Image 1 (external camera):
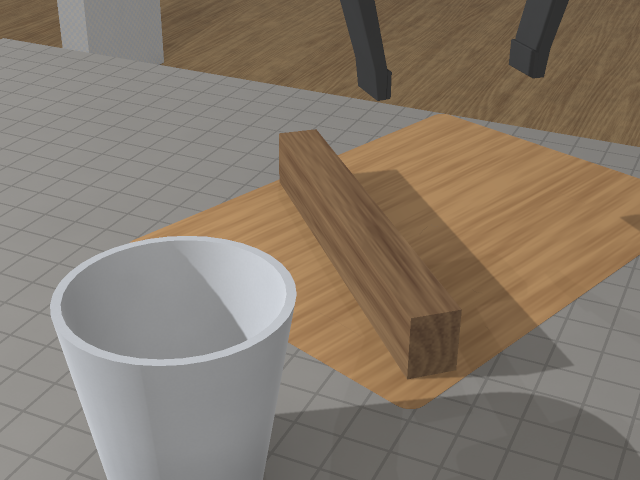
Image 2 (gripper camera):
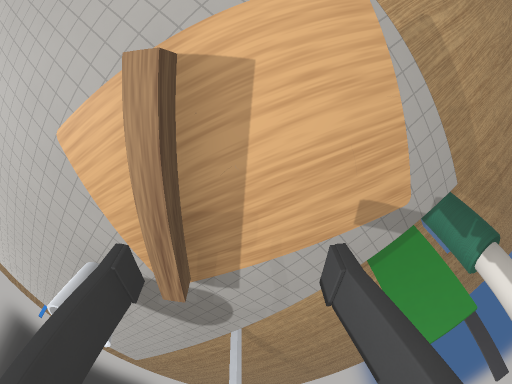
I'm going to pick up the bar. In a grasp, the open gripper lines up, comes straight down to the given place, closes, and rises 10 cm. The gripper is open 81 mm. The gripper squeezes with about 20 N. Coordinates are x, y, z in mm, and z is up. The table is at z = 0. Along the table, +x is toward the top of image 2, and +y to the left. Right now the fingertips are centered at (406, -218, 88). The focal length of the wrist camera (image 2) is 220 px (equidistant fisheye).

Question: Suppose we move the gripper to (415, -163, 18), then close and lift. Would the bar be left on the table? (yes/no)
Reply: no

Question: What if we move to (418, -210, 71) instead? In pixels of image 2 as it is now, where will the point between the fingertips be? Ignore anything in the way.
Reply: (208, 220)

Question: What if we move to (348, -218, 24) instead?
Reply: (238, 258)

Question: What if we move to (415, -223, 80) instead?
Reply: (238, 240)

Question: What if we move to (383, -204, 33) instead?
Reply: (214, 231)

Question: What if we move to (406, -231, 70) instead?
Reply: (256, 240)

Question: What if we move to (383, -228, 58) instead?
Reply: (251, 256)

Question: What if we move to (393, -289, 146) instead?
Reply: (422, 381)

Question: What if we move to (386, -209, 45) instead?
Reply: (220, 238)
